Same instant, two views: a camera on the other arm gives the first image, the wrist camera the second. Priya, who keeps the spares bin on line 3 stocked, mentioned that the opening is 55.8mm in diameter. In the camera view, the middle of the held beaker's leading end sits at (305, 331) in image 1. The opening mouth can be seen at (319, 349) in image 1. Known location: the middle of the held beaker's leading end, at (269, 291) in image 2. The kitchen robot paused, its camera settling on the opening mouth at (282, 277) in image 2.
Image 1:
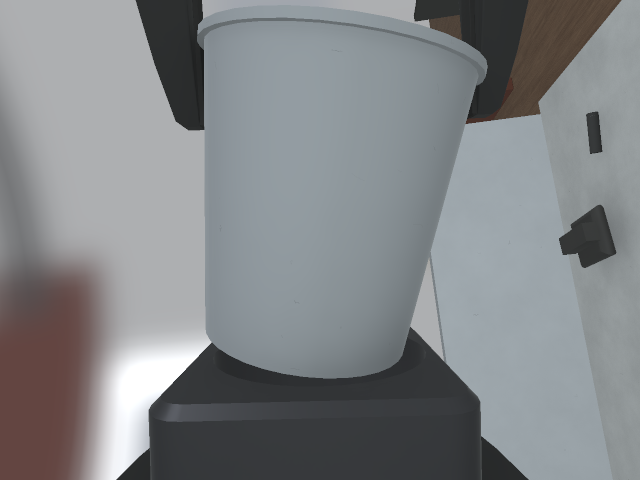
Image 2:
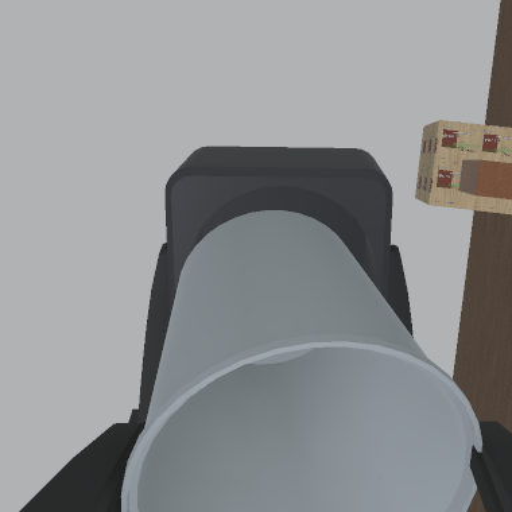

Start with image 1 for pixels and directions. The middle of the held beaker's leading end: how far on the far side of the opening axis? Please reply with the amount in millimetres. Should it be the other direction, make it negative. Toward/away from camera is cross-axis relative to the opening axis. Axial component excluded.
-2.0

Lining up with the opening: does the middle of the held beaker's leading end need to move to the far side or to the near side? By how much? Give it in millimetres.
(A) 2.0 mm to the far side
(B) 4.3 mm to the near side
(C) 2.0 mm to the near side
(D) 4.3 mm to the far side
A

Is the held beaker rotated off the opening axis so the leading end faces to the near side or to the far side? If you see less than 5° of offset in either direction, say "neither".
Far side

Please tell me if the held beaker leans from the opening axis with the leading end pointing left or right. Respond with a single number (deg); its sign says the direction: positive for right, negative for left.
-9

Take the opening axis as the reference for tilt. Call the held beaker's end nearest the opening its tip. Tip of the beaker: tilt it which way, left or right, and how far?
9° to the right
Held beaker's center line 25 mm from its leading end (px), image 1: (317, 238)
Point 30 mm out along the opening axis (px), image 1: (316, 238)
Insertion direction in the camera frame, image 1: [0.03, 1.00, 0.02]
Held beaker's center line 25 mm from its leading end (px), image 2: (280, 345)
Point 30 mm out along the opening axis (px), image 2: (279, 324)
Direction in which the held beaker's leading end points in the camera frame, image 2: [-0.17, -0.38, 0.91]
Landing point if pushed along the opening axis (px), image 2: (270, 283)
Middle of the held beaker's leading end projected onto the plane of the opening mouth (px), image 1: (305, 352)

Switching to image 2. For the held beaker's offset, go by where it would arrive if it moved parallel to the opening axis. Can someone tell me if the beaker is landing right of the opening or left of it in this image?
It's landing left of it.

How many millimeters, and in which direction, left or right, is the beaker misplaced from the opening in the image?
3.4 mm, left
